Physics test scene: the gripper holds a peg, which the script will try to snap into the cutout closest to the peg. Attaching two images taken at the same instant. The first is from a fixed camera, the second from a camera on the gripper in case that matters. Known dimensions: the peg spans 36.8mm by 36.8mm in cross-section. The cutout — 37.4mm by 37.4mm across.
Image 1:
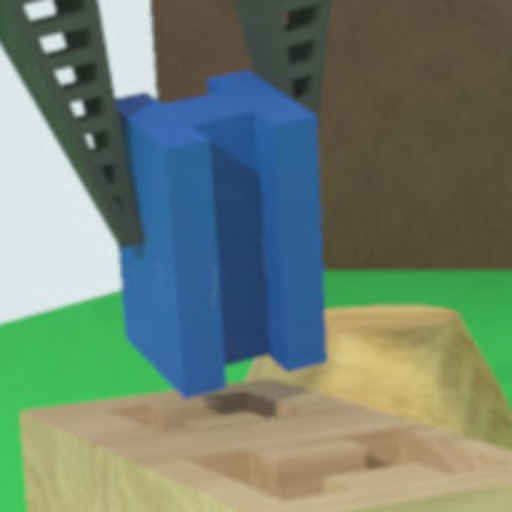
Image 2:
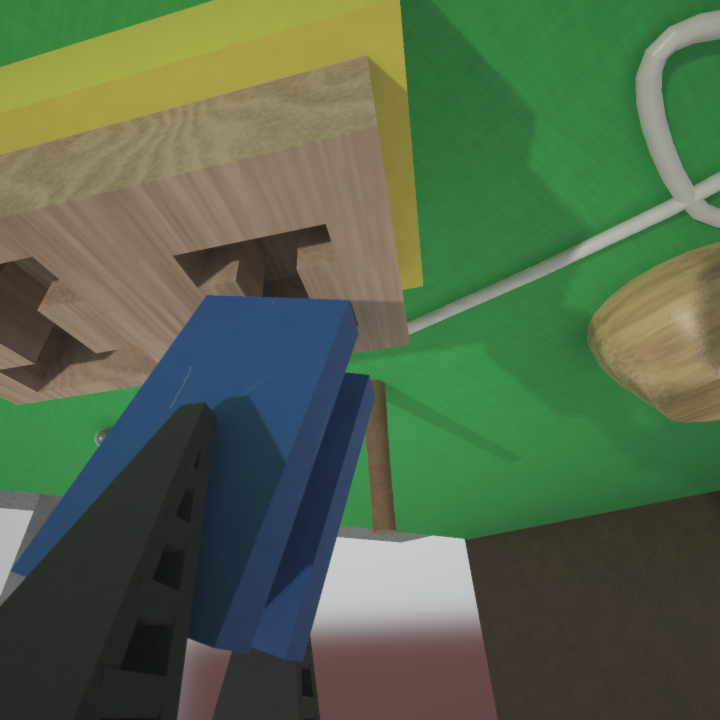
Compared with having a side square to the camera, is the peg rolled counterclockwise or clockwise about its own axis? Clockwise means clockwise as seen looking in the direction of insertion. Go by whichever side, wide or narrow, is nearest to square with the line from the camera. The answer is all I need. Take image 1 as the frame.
Counterclockwise
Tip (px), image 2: (297, 350)
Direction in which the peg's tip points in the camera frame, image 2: [0.26, -0.77, 0.58]
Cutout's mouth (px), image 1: (205, 411)

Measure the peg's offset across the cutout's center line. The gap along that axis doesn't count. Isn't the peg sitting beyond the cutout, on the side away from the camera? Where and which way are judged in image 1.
Yes

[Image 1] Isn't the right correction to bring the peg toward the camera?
Yes
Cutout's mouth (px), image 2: (276, 295)
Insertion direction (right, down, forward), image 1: [0.06, 0.98, 0.19]
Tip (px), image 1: (224, 350)
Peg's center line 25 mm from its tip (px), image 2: (259, 433)
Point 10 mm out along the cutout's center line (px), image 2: (274, 324)
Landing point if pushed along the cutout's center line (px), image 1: (228, 405)

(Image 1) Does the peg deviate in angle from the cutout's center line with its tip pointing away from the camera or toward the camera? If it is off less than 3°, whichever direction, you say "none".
Away

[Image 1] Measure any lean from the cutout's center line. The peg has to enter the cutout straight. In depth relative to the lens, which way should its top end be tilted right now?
Away from the lens
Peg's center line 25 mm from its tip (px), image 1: (218, 255)
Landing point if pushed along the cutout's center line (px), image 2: (299, 311)
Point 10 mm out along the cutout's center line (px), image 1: (202, 370)
